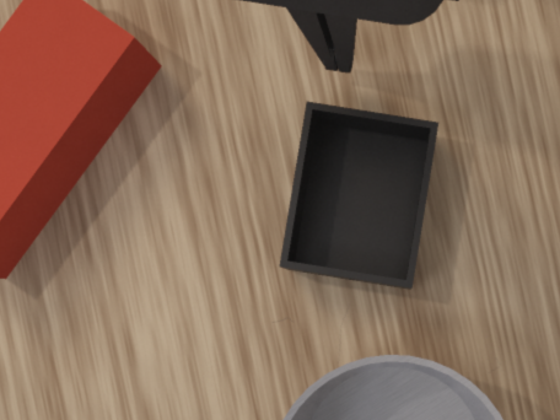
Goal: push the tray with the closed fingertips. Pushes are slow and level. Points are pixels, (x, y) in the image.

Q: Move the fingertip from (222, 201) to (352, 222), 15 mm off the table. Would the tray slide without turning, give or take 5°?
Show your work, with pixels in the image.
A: In the image, it goes mostly right.
The center of mass is at (360, 199).
The push's line passes below the center of mass.
Pushing right, below the center of mass, turns it counterclockwise.
Answer: No.
